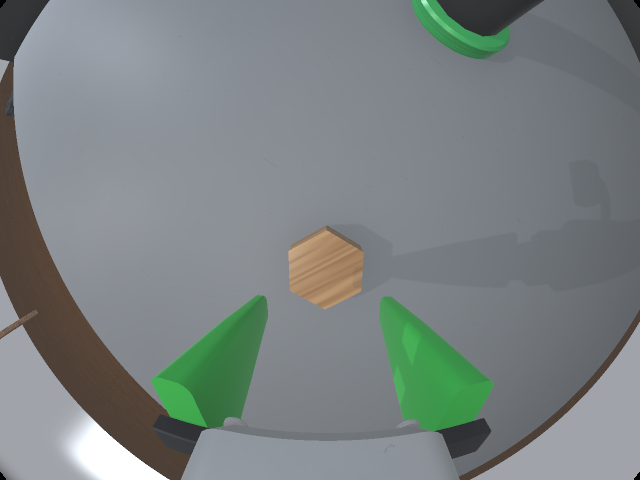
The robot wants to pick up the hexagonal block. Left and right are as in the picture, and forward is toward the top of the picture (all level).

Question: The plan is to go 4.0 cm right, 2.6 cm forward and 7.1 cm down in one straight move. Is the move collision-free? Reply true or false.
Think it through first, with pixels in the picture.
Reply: Path of the gripper's tip: [323, 308] to [376, 230]
Height above the table: 5.9 cm to -1.2 cm
After 4.9 cm, a finger hits the hexagonal block at [309, 248].
Answer: false
